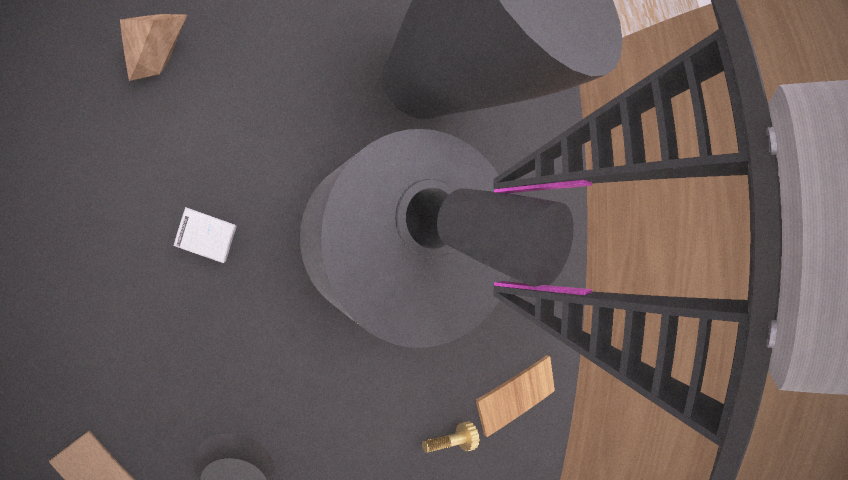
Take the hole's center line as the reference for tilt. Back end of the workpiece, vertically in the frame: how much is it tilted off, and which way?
15°, down
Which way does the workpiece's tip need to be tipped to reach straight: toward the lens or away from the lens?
Away from the lens, by 11°.
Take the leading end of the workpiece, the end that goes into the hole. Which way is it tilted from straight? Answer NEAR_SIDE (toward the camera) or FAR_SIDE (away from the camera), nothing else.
NEAR_SIDE
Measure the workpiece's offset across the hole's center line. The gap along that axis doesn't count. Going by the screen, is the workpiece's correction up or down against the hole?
The correction is up on the screen.
